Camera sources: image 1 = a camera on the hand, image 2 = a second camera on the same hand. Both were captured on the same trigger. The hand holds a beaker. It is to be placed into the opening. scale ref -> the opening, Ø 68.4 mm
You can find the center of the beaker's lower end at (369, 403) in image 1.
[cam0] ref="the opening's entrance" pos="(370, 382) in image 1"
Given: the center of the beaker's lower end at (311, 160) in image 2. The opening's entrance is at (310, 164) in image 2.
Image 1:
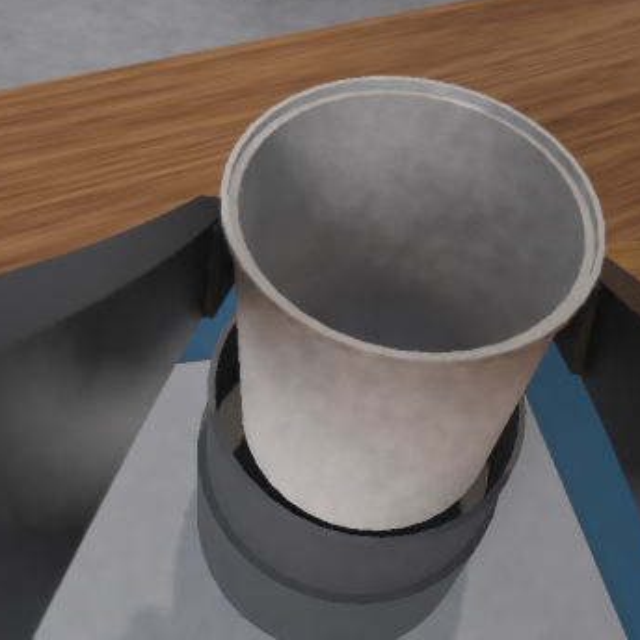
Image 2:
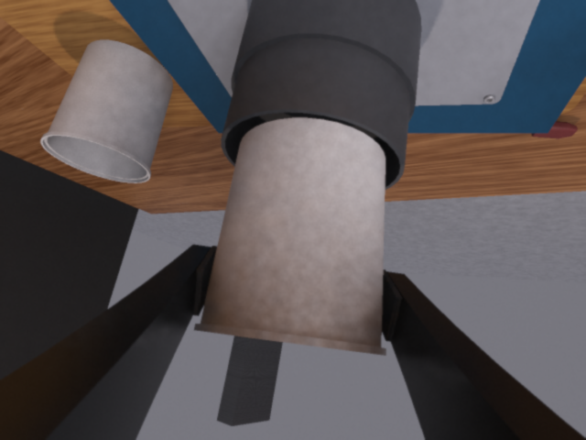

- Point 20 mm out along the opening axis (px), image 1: (385, 331)
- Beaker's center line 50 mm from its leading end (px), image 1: (401, 258)
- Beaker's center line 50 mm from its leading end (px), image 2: (295, 293)
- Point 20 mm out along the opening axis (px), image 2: (302, 211)
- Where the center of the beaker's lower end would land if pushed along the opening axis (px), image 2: (311, 157)
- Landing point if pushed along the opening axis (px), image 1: (367, 406)

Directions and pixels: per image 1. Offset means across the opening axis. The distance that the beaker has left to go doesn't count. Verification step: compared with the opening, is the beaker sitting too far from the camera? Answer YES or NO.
NO

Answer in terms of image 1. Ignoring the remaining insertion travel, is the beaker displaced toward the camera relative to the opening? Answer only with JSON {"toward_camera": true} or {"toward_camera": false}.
{"toward_camera": true}

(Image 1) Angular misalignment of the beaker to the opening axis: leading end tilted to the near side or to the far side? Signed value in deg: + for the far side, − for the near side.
2

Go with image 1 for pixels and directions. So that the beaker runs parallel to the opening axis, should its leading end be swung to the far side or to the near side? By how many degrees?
Near side, 2°

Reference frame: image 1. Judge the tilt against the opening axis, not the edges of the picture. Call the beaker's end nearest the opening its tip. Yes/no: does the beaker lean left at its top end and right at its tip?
yes

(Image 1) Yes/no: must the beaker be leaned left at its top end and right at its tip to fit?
no
